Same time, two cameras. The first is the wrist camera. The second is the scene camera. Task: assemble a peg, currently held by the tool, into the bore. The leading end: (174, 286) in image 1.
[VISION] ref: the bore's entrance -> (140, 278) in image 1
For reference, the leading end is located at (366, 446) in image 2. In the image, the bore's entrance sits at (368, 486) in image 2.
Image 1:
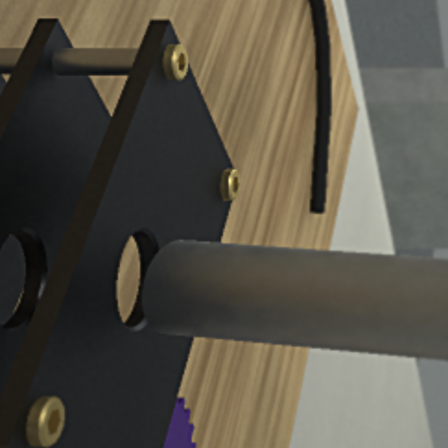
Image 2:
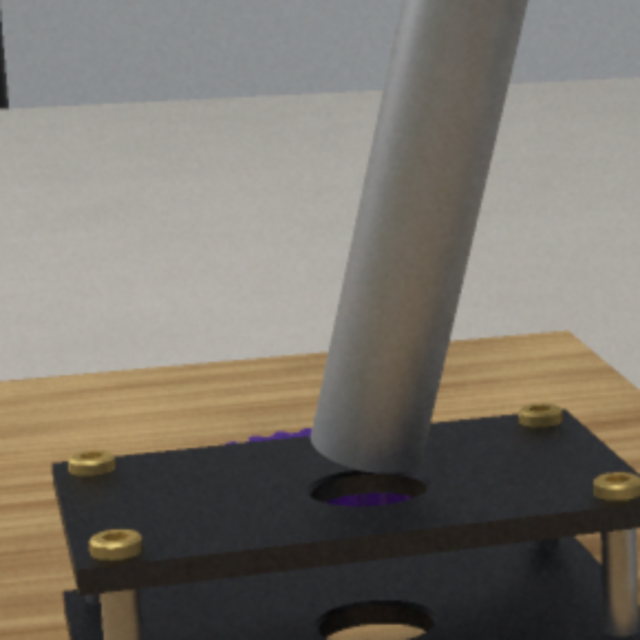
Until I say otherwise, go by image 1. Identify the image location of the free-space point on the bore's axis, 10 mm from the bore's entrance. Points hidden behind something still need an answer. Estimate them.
(199, 278)
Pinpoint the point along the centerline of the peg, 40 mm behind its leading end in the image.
(385, 304)
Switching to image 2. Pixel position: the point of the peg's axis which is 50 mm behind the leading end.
(441, 109)
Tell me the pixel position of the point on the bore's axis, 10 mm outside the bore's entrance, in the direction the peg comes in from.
(365, 417)
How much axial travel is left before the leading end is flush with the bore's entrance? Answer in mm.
5.3 mm
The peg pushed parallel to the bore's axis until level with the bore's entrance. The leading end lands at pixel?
(368, 482)
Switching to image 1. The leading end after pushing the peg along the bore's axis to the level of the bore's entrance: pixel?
(143, 286)
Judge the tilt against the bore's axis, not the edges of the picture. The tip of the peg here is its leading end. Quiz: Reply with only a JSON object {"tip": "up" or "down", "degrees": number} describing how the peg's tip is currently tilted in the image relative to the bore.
{"tip": "up", "degrees": 4}
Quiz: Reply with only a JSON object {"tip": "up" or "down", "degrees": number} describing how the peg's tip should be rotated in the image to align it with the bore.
{"tip": "down", "degrees": 4}
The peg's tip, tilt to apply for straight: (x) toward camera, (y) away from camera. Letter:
x
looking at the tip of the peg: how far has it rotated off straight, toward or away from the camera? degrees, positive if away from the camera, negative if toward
+17°
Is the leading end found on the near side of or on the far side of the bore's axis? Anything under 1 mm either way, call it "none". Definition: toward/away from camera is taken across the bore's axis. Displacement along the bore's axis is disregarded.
Far side
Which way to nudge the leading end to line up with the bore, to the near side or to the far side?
Near side
